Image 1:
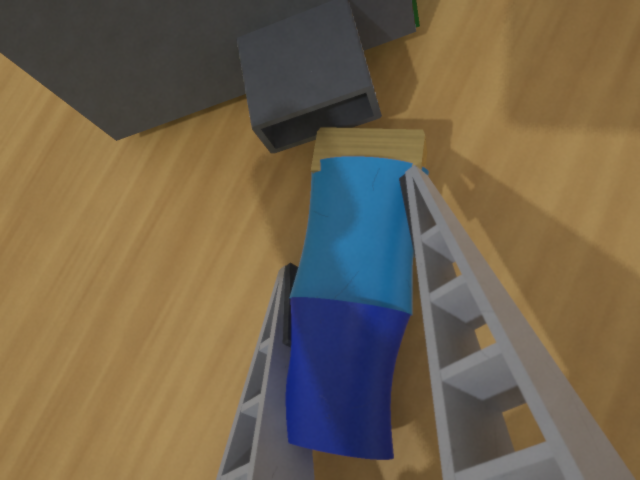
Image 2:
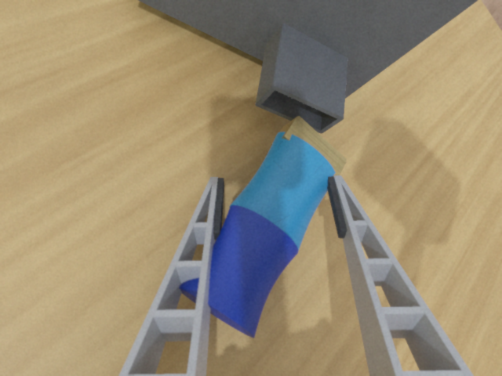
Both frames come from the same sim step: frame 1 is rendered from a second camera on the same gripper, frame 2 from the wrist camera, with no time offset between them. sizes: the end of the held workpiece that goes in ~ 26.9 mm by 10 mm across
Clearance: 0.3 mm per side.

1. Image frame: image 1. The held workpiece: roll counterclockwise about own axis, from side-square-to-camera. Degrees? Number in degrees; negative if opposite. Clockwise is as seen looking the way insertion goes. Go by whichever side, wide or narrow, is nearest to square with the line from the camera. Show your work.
Across its tip, its midline runs from [325, 135] to [424, 138]
Square to the camera, that would run from [323, 130] to [423, 143]
So it's rolled about 13° counterclockwise
So: 13
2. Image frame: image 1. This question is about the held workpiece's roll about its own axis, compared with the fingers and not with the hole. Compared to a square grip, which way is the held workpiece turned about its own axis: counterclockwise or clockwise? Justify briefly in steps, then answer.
Across its tip, its midline runs from [325, 135] to [424, 138]
Square in the fingers, that would run from [337, 146] to [414, 126]
So it's rolled about 30° clockwise
So: Clockwise
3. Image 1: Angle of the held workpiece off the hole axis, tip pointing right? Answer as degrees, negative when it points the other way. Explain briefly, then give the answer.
Tip at [373, 137]
50 mm back along its center line: [345, 333]
If it were straight, that would be at [425, 327]
The difference has a component of 79.2 px left
At about 4.42 px/mm, that's 79.2 / 4.42 = 17.9 mm
Its rear end leans asin(17.9 / 50) = 21° that way, so its tip points right
So: 21
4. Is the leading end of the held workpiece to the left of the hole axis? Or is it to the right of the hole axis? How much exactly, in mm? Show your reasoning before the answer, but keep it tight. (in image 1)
Tip at [373, 137], hole at [318, 122]
Gap along the axis ≈ 5.8 mm
Pushed straight in, it lands at [368, 118]
Its miss has a component of 49.5 px right
Scale that way ≈ 3.92 px/mm
Offset = 49.5 / 3.92 = 12.6 mm
So: Right, 12.6 mm
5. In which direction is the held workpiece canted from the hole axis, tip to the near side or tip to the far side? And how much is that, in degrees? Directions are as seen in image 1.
Near side, 5 deg
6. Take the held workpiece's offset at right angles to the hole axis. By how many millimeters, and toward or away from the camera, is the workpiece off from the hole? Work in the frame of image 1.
4.2 mm away from the camera.
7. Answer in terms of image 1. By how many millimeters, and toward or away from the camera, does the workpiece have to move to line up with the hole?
4.2 mm toward the camera.
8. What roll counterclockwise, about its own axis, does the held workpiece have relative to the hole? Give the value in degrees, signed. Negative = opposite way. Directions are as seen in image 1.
-1
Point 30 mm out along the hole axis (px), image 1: [342, 228]
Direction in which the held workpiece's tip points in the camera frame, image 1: [0.16, -0.97, 0.21]
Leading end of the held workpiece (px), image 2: [315, 141]
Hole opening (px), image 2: [299, 111]
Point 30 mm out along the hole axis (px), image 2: [290, 184]
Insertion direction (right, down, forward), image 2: [0.15, -0.92, 0.36]
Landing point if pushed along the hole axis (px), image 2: [317, 129]
